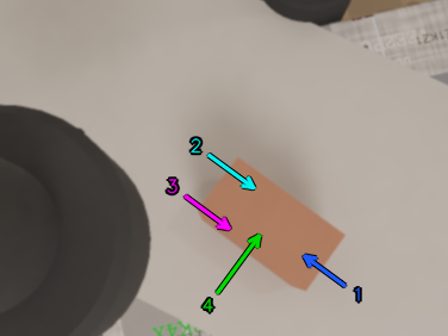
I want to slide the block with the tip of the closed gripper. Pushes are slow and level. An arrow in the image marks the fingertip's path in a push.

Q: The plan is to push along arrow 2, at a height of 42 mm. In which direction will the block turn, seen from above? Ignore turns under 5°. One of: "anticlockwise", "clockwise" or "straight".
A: clockwise
